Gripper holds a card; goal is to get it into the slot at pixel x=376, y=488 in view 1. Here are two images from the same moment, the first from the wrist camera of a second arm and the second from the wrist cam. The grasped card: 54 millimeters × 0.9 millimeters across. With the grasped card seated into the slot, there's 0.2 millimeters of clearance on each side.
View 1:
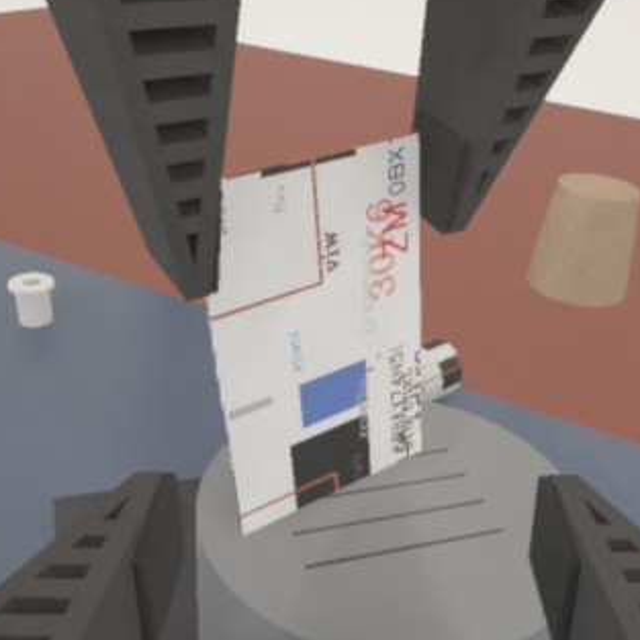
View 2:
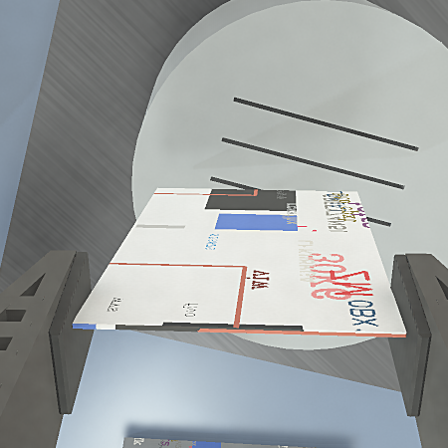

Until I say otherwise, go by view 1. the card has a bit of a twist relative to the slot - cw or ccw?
ccw

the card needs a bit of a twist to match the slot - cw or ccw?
cw

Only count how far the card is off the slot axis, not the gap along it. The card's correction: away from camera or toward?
Away from the camera.

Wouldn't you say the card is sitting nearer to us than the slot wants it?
Yes

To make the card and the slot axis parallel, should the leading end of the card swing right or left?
left

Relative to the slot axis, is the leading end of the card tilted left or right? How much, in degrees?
right, 7.3°

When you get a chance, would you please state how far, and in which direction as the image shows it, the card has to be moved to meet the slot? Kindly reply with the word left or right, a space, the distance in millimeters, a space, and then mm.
right 10.4 mm
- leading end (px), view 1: (336, 490)
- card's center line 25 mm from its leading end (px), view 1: (330, 408)
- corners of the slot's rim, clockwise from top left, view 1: (283, 502), (460, 473), (462, 476), (284, 504)
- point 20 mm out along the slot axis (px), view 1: (383, 429)
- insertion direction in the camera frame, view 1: [-0.09, 0.86, 0.51]
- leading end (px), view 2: (256, 191)
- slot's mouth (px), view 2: (314, 163)
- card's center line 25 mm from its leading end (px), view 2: (253, 218)
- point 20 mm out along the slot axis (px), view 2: (325, 187)
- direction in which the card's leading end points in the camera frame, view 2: [0.05, -0.21, 0.98]
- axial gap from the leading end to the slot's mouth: 9.6 mm
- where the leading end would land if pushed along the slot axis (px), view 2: (254, 179)
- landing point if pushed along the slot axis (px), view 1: (334, 519)
